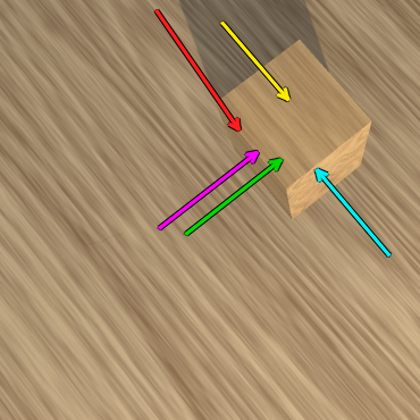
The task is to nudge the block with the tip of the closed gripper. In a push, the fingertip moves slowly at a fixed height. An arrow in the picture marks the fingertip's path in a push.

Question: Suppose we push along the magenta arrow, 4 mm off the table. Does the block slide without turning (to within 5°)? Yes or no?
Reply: No
